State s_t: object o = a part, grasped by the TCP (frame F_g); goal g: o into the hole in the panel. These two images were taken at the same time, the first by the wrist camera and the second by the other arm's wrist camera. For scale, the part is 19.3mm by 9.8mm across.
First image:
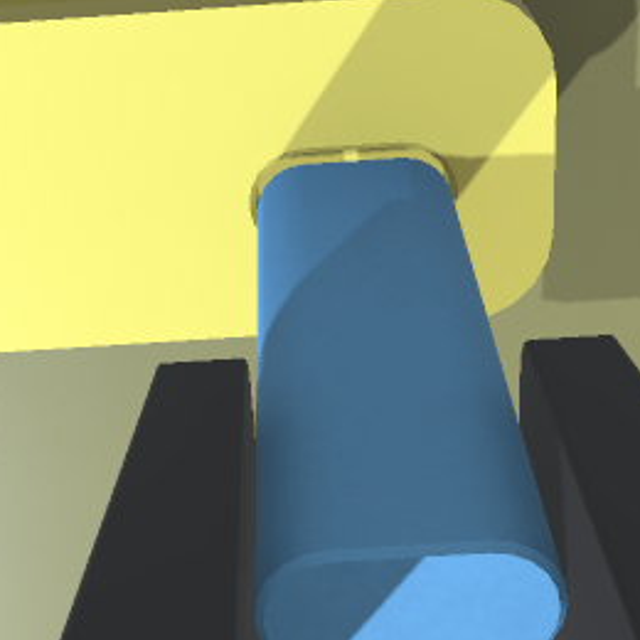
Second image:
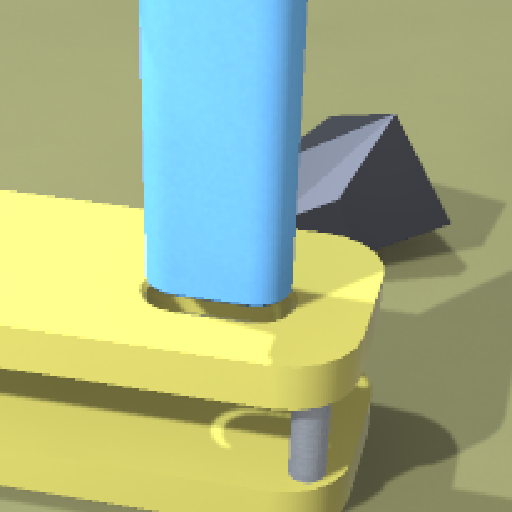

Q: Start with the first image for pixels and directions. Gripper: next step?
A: It's lined up and straight, so push it straight in.
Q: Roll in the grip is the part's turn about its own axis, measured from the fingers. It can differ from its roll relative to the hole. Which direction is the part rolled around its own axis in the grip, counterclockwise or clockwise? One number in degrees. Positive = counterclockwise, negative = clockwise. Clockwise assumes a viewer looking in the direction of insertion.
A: 0
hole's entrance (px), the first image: [353, 199]
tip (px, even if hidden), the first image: [354, 205]
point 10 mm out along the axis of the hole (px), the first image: [359, 239]
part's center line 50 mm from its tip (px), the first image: [391, 472]
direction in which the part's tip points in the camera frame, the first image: [0.00, -0.48, 0.88]
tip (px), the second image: [219, 284]
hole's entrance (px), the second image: [218, 294]
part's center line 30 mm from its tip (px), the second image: [222, 56]
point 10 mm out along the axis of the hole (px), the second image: [219, 225]
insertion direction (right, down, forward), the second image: [-0.03, 0.74, 0.67]
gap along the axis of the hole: 0.0016 m
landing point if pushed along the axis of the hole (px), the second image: [218, 294]
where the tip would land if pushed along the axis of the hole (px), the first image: [353, 199]
